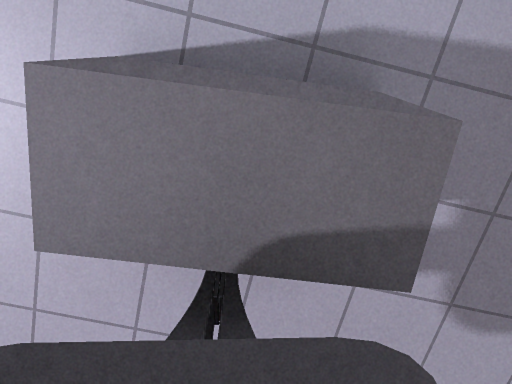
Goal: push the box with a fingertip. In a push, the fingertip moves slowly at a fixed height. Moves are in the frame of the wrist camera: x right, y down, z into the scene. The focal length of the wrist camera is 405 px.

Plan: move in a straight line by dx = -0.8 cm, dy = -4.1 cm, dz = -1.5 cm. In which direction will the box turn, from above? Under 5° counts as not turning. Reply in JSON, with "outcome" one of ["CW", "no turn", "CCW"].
{"outcome": "CW"}

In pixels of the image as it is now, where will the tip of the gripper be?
(185, 131)

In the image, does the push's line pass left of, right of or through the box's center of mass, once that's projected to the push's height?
Left of it
